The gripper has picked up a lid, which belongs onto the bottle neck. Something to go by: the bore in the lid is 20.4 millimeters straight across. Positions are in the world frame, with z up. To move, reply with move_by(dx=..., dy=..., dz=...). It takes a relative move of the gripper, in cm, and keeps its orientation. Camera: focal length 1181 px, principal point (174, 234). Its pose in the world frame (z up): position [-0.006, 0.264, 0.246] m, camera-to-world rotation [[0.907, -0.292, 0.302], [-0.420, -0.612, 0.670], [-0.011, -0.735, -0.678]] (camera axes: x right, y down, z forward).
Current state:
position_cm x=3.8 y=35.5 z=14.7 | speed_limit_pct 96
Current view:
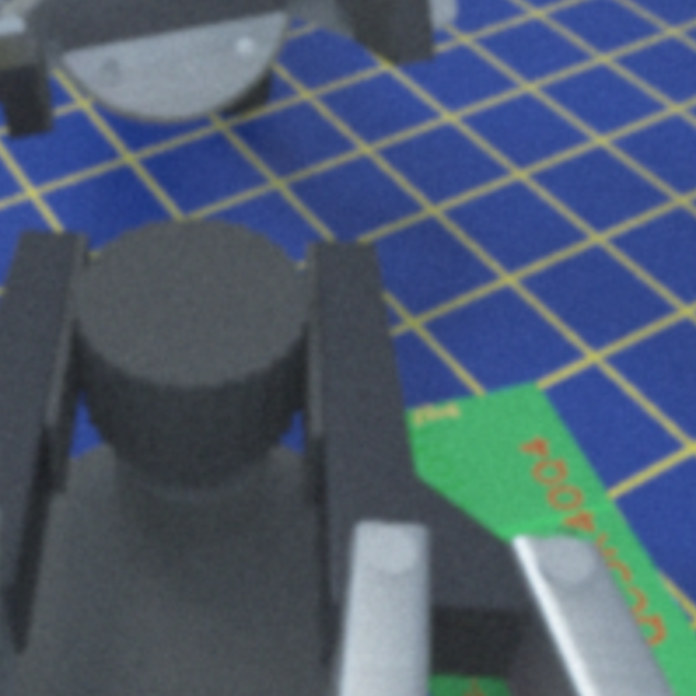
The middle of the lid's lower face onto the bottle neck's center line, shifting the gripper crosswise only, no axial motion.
move_by(dx=0.0, dy=0.0, dz=0.0)
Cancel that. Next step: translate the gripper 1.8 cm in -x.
move_by(dx=-1.8, dy=0.0, dz=0.0)
